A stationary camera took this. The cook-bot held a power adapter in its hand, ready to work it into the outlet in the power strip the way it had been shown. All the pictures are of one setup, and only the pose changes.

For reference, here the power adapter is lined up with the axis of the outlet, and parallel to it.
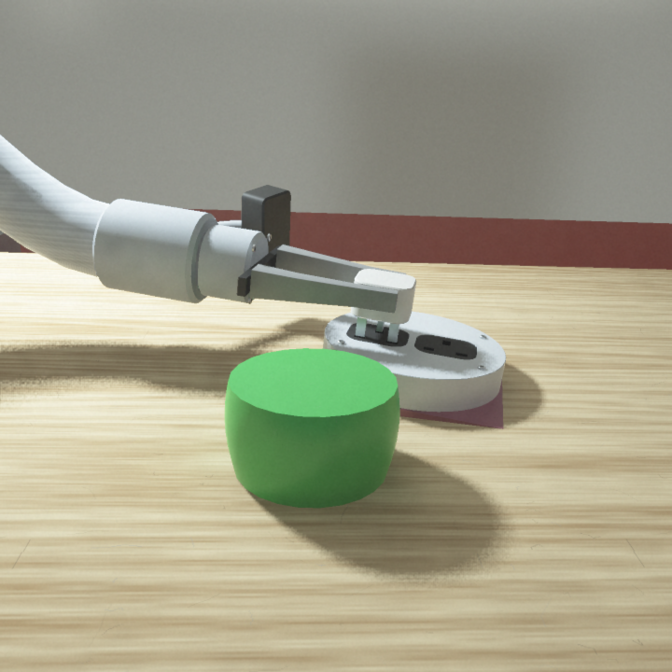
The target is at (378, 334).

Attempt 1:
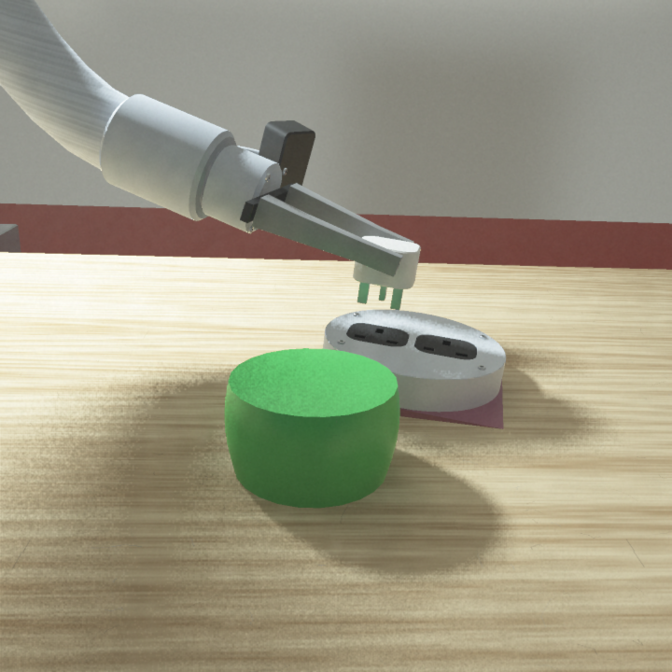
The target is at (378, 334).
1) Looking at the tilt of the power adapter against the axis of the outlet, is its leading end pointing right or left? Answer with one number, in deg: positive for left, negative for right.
1
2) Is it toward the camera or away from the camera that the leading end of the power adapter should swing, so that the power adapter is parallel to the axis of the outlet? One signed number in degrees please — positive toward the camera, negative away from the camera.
-3
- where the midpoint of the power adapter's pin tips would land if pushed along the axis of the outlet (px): (375, 337)

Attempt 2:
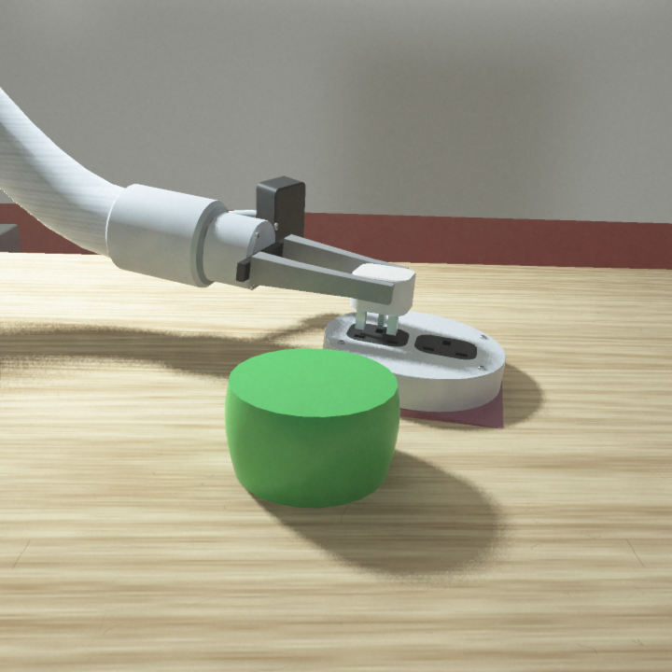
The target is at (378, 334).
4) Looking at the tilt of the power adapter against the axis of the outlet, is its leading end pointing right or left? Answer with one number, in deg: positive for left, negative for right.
-2
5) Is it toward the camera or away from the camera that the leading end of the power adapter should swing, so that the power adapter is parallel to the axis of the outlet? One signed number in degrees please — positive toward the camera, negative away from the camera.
-1
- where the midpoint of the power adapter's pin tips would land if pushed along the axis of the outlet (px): (378, 331)

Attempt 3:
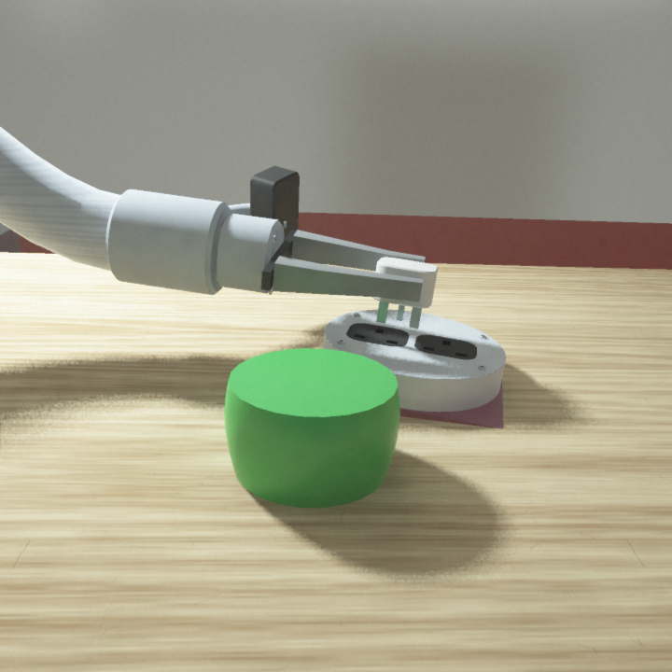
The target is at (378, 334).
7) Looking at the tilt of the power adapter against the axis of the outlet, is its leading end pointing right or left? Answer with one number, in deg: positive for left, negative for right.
1
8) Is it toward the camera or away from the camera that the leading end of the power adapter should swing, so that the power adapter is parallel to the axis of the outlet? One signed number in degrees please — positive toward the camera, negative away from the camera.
-6
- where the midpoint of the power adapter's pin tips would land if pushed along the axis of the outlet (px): (396, 337)

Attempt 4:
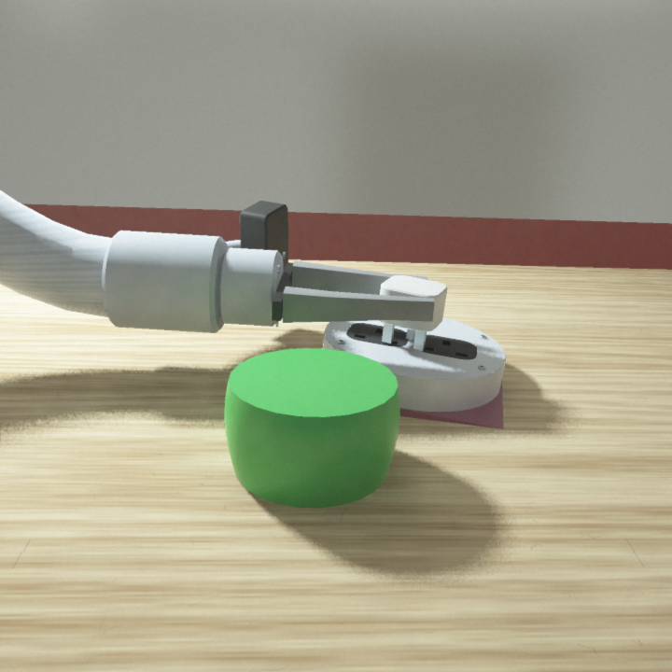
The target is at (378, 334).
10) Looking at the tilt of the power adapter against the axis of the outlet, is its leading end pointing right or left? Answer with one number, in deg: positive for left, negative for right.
-1
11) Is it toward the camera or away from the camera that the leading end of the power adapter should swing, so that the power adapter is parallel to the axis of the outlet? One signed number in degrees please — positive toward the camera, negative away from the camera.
0
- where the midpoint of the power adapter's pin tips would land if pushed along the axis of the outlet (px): (406, 343)
